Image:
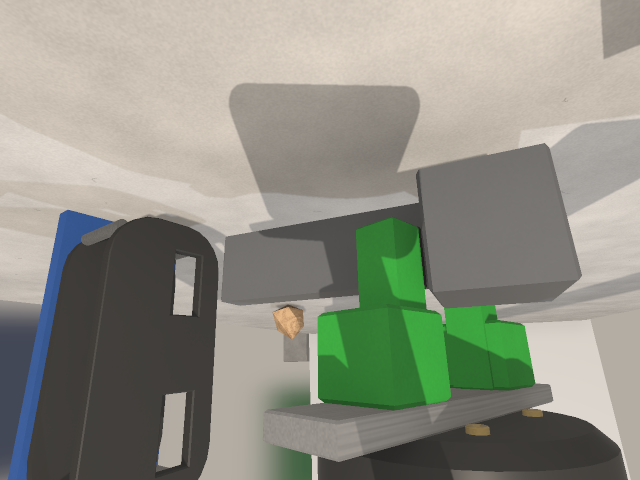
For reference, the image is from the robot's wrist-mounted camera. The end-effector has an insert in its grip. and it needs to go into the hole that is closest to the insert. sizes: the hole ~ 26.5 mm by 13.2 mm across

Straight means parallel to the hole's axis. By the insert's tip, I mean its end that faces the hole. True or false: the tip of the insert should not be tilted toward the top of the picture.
True

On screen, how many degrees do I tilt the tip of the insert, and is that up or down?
3.8°, down

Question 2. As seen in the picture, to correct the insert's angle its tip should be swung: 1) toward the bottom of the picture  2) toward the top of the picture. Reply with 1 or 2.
1

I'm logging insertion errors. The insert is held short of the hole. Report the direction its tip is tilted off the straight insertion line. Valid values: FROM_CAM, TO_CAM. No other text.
TO_CAM

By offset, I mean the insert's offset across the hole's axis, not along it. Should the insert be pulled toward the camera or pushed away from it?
pushed

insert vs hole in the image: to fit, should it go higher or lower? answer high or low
low

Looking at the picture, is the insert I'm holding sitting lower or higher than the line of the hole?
higher

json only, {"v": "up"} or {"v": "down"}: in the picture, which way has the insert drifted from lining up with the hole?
{"v": "up"}
